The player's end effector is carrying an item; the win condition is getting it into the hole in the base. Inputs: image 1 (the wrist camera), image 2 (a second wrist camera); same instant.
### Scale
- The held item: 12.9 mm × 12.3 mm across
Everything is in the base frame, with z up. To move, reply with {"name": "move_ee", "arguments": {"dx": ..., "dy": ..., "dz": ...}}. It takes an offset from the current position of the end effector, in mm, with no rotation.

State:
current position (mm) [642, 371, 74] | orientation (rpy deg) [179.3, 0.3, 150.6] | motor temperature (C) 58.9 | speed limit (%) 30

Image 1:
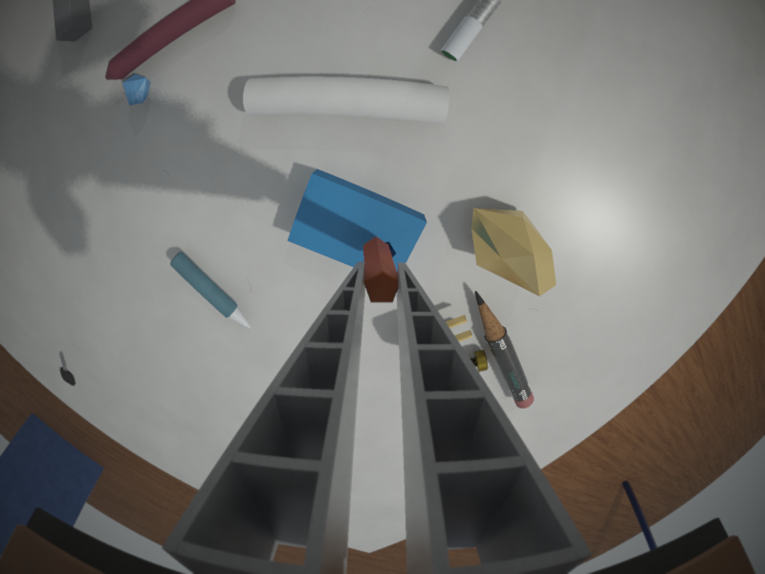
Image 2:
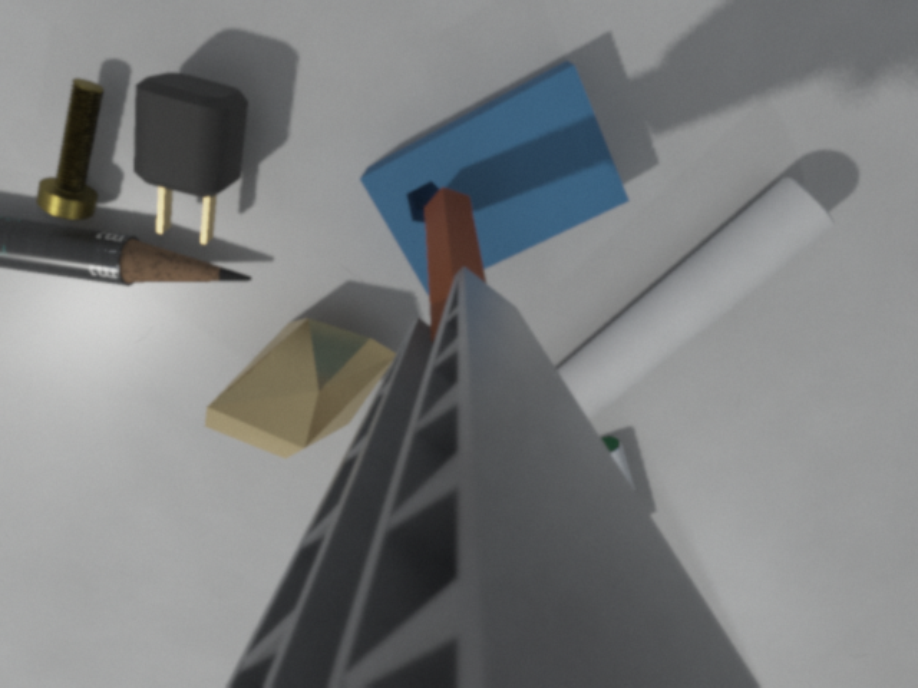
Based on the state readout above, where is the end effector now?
[642, 371, 74]
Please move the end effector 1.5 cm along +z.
{"name": "move_ee", "arguments": {"dx": 0, "dy": 0, "dz": 15}}
